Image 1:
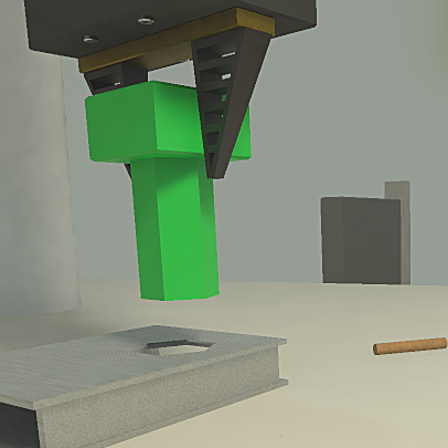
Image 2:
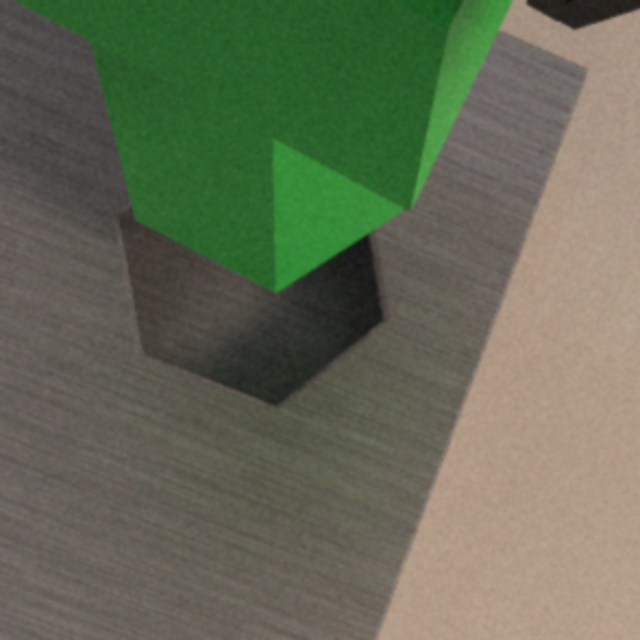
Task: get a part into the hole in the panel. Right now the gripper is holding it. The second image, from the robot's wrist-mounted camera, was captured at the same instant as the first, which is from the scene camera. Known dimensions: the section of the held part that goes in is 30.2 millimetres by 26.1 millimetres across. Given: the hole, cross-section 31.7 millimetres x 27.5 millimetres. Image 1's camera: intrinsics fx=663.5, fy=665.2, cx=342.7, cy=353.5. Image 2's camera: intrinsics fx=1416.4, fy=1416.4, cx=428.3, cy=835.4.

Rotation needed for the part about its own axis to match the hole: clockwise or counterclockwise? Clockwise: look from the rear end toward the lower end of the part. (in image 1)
counterclockwise

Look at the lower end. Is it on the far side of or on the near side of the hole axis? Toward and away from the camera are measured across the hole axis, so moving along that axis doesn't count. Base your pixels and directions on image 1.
far side

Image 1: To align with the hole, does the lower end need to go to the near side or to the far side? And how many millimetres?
3.7 mm to the near side

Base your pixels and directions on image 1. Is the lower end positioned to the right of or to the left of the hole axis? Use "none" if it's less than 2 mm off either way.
right

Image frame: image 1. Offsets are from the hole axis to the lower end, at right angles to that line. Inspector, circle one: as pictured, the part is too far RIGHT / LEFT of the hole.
Right

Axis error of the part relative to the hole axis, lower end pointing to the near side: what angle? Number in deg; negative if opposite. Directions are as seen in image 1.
0
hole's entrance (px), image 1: [174, 347]
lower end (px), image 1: [180, 296]
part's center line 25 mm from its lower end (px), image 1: [176, 231]
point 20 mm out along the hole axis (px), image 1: [170, 296]
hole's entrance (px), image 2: [251, 263]
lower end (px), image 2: [264, 138]
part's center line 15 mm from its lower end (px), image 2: [261, 58]
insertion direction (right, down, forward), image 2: [-0.10, -0.03, 0.99]
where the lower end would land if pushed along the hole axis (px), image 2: [266, 218]
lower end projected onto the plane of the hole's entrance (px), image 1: [184, 344]
